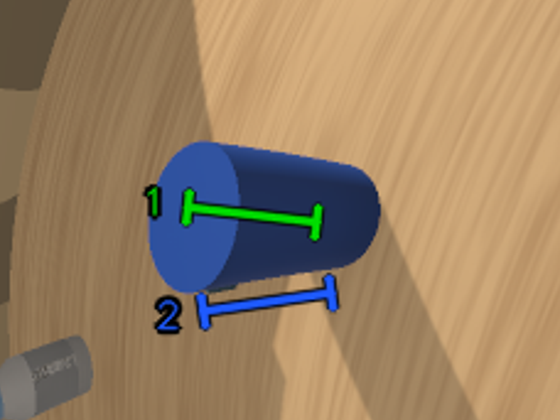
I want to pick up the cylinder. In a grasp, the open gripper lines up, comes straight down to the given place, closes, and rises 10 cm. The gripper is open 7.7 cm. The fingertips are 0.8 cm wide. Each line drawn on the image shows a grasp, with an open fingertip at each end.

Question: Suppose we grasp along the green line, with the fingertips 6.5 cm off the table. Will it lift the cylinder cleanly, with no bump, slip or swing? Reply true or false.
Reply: true
